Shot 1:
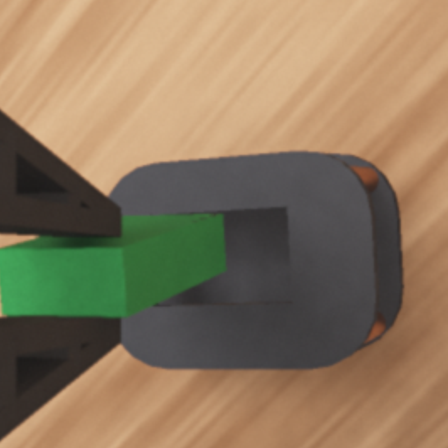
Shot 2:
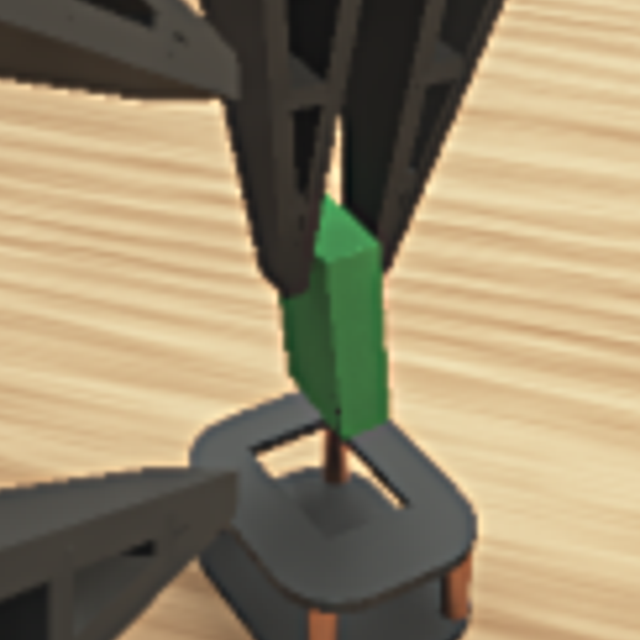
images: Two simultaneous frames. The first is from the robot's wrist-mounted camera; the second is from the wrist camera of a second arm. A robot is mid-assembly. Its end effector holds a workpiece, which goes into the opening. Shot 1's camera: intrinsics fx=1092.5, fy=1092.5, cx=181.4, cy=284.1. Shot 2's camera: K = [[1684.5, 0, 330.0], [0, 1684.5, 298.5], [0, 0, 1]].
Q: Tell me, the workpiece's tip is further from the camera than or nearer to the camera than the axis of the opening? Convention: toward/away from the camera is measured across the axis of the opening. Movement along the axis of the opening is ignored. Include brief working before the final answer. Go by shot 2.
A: Shot 2: tip at (338, 397), opening at (328, 475)
Shot 1: tip at (169, 242), opening at (217, 258)
Let g be the gap along the axis, d the offset away from shot 2's camera, and s the offset to the right in shot 2
s ≈ 1.6 mm
In shot 2 it looks 13.0 mm out along the axis: 0.74 g + 0.67 d = 13.0
In shot 1 it looks -3.8 mm across the axis (down is positive): -0.62 d - 0.78 s = -3.8
Solving: g = 13.8 mm, d = 4.1 mm
Final answer: Further
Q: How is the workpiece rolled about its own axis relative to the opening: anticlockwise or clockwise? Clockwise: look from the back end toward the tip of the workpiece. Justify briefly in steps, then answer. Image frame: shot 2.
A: Across its tip, its midline runs from (314, 408) to (362, 387)
Matched to the opening, that would run from (315, 408) to (361, 387)
So it's rolled about 2° clockwise
Final answer: Clockwise
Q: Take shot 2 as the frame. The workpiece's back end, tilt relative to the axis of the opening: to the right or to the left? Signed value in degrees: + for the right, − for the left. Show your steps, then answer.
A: Tip at (338, 397)
30 mm back along its center line: (325, 256)
If it were straight, that would be at (340, 250)
The difference has a component of 15.0 px to the left
At about 6.39 px/mm, that's 15.0 / 6.39 = 2.3 mm
Its back end leans asin(2.3 / 30) = 4° that way, so its tip points to the right
Final answer: -4
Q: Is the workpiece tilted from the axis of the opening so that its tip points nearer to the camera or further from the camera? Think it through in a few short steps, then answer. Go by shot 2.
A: If it were straight, the workpiece would be seen about 50° from end-on
It's seen about 48° from end-on
Its back end leans 50 - 48 = 2° nearer to the camera, so its tip points further from the camera
Final answer: Further
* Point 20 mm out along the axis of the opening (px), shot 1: (170, 266)
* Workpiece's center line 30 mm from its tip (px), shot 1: (83, 274)
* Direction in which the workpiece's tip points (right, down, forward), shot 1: [0.39, -0.18, 0.90]
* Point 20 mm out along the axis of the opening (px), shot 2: (329, 384)
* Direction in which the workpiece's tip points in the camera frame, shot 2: [0.07, 0.77, 0.63]
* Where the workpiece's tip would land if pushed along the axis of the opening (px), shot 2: (337, 459)
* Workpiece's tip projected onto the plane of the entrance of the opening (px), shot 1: (202, 238)
